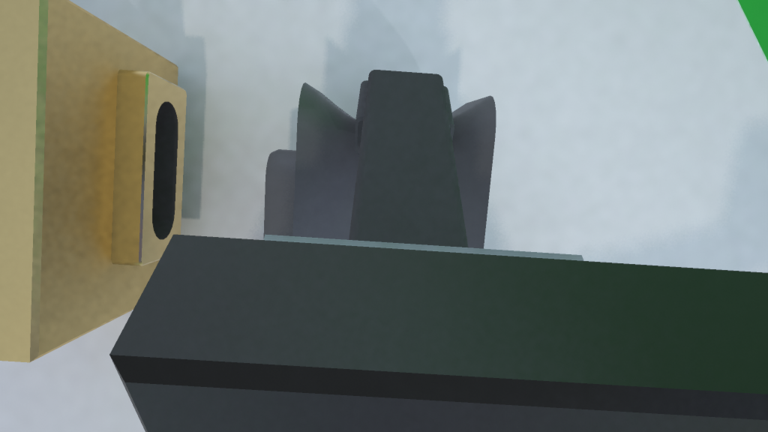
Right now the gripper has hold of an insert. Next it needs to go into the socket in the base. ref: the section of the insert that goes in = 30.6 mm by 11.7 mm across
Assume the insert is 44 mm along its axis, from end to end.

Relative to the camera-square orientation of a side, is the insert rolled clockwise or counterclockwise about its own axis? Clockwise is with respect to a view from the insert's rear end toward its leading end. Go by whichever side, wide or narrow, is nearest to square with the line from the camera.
Counterclockwise

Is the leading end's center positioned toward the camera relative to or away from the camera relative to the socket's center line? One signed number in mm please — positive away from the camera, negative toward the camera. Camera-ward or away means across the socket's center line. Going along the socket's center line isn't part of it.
0.3

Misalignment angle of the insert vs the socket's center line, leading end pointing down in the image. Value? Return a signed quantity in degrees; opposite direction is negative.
0

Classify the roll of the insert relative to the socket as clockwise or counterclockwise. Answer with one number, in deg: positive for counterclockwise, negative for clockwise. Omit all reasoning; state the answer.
6

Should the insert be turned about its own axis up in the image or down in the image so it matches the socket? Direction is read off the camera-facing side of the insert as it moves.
Up

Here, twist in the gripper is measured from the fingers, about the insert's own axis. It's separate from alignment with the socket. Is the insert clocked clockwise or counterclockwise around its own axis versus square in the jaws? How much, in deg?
Clockwise, 30°
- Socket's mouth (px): (165, 171)
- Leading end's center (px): (269, 216)
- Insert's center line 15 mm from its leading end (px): (335, 220)
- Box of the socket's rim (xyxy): [152, 101, 178, 239]
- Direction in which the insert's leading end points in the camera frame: [-1.00, -0.07, -0.02]
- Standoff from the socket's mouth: 23.8 mm
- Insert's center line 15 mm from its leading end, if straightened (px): (335, 220)
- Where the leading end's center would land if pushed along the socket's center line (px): (164, 209)
